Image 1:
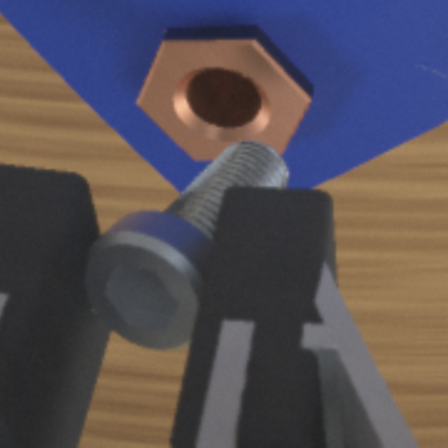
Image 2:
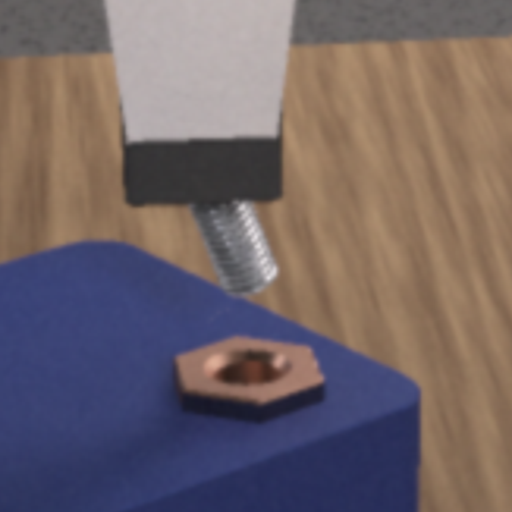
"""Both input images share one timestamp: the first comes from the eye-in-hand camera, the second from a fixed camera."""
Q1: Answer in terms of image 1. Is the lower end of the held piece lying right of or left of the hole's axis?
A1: right
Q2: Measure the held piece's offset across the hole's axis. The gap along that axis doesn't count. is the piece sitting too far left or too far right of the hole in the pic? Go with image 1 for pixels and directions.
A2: too far right
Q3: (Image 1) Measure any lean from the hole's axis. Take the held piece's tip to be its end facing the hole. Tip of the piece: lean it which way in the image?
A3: Left
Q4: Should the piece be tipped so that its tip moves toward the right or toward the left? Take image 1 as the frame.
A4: Its tip should move toward the left.
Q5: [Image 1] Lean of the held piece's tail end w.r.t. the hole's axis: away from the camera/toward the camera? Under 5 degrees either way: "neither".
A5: toward
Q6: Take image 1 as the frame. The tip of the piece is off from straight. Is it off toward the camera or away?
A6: away
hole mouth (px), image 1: (221, 105)
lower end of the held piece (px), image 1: (255, 170)
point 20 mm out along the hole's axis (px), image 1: (191, 225)
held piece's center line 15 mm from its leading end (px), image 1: (201, 231)
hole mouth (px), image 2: (247, 367)
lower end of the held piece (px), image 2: (250, 279)
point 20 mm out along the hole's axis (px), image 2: (244, 223)
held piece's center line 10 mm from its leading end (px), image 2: (226, 219)
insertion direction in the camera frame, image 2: [0.01, 0.90, 0.43]
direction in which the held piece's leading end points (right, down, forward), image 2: [0.30, 0.74, 0.60]
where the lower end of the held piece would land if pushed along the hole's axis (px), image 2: (251, 350)
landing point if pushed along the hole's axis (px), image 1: (266, 112)
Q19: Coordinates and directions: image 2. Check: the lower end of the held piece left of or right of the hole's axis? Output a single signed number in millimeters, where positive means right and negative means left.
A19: 1
